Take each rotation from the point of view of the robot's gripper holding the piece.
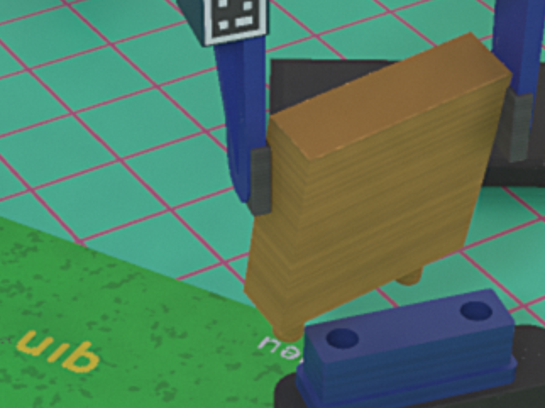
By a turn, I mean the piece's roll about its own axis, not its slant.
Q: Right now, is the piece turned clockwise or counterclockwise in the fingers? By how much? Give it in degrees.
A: Counterclockwise, 16°
